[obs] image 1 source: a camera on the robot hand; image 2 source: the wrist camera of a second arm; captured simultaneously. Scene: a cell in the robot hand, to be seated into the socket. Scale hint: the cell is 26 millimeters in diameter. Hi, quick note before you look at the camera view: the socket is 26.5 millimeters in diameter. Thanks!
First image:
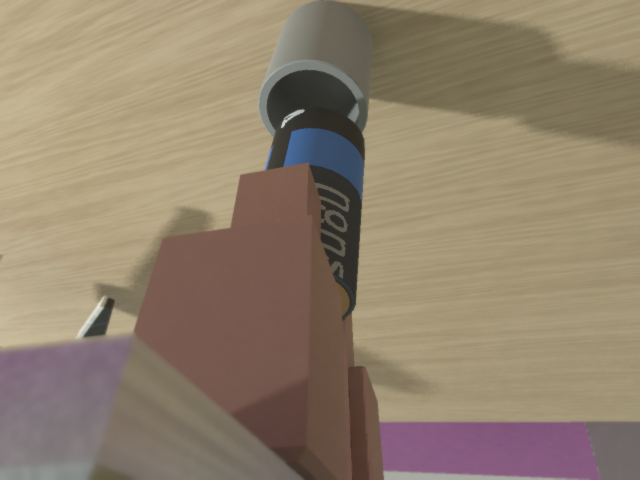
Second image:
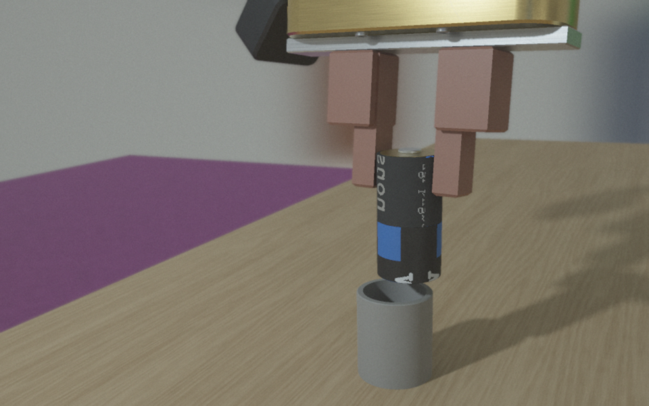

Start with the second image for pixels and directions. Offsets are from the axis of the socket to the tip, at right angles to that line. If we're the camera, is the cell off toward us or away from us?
toward us
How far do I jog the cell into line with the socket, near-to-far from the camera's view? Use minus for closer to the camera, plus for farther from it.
+1.3 mm
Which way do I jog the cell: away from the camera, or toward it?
away
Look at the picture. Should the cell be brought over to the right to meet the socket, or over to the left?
left
